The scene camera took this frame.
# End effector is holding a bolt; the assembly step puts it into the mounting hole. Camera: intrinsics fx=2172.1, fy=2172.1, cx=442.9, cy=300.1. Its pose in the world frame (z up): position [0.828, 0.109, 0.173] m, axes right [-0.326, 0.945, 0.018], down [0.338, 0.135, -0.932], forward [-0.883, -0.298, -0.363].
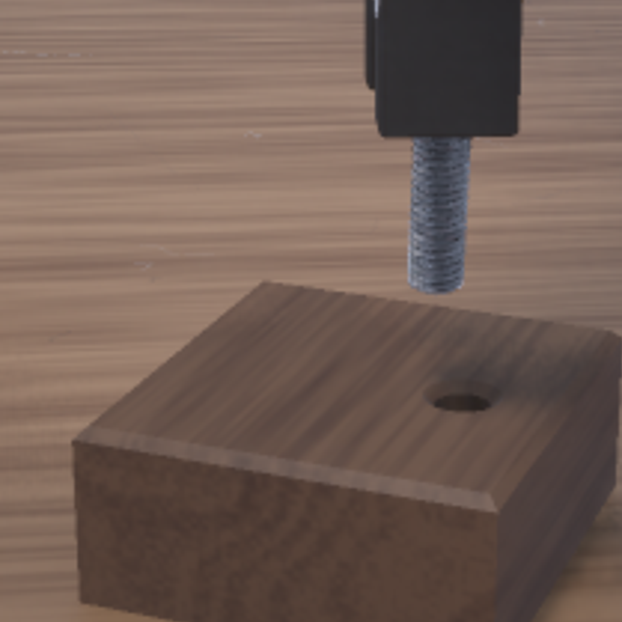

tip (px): (435, 281)
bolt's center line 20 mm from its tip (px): (441, 154)
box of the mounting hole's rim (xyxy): [433, 383, 491, 407]
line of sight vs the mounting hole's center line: 66°
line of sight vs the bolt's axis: 59°
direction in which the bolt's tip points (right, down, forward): [-0.04, 0.85, 0.53]
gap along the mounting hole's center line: 17 mm
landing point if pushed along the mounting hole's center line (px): (433, 393)
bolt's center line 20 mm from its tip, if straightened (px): (437, 144)
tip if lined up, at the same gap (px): (465, 283)
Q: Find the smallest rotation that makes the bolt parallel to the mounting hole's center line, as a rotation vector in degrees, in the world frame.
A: [5, -10, 0]
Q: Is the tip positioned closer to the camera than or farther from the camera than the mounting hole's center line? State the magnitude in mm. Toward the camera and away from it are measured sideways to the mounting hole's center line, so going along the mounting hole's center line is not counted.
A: farther, 1 mm
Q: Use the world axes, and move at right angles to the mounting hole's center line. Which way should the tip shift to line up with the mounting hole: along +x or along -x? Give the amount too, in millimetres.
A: -x, 1 mm
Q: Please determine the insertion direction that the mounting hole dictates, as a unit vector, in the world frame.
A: [0.00, 0.00, -1.00]
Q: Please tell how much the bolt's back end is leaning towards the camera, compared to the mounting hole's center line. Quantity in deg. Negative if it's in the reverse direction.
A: 11
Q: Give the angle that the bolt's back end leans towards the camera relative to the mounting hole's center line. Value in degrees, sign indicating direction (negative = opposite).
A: 11
